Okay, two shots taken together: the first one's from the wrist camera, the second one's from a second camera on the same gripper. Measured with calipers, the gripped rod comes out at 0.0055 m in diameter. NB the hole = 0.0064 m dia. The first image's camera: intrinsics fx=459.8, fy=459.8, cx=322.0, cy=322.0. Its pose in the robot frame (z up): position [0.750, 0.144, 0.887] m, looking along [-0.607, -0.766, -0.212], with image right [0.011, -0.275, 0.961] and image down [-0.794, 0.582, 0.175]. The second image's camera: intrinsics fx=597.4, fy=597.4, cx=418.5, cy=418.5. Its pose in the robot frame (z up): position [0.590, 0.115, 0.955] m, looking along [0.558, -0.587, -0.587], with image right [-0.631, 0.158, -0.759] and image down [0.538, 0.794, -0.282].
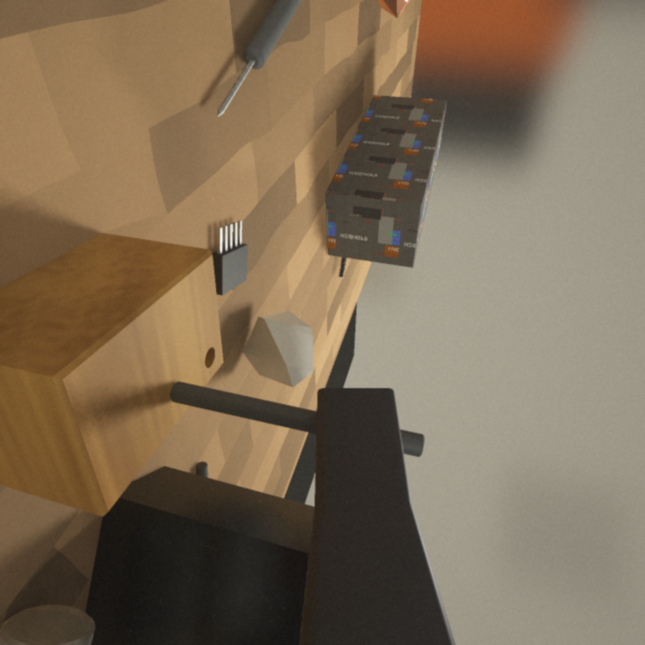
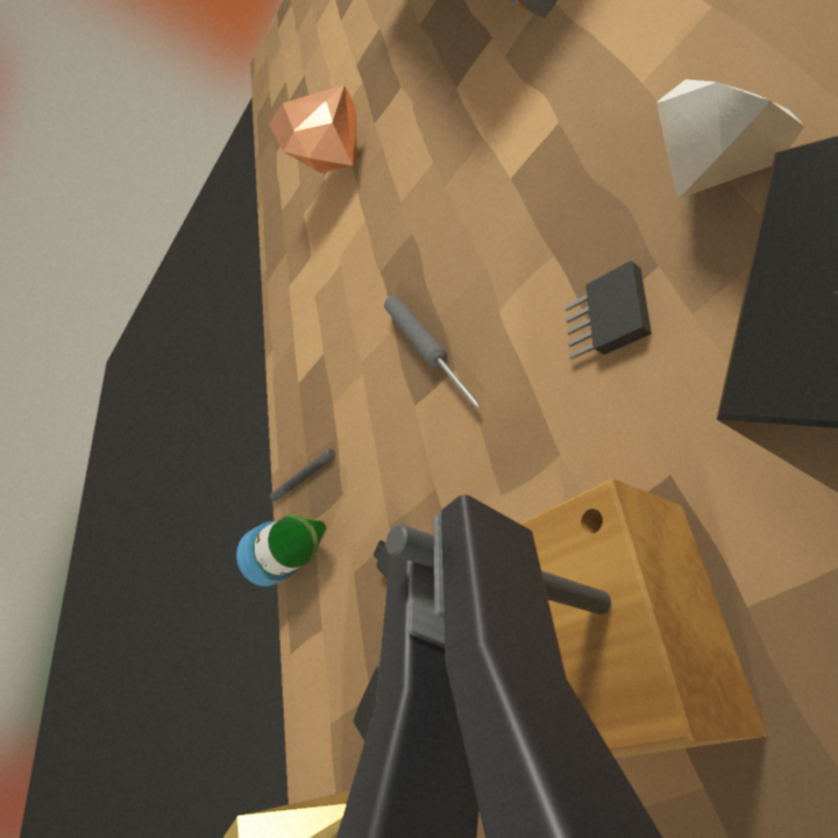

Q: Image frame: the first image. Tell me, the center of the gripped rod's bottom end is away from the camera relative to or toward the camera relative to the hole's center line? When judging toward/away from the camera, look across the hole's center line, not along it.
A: toward

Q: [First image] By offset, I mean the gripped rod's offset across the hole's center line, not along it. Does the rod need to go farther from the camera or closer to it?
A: Farther from the camera, by 16.2 mm.

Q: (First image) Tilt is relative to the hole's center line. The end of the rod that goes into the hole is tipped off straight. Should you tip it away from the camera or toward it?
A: away
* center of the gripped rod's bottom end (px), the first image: (174, 391)
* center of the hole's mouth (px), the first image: (210, 357)
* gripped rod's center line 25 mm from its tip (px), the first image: (267, 411)
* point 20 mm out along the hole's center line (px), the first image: (273, 370)
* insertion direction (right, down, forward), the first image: [-0.96, -0.17, 0.21]
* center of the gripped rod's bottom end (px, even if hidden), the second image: (601, 602)
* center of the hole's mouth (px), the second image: (591, 521)
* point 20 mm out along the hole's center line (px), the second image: (540, 505)
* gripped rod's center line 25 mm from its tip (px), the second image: (535, 582)
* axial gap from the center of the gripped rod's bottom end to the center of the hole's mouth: 0.3 mm
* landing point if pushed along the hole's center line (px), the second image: (602, 602)
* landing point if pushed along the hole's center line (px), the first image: (173, 391)
